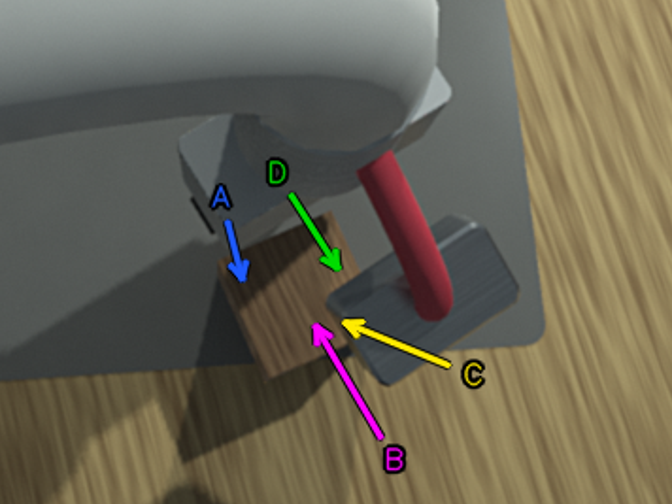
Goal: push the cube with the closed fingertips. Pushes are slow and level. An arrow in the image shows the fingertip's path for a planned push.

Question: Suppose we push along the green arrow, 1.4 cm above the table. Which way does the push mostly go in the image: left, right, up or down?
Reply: down

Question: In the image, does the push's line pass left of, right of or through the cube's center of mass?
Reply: Right of it

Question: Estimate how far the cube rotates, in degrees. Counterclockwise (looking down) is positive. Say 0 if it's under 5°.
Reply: -24
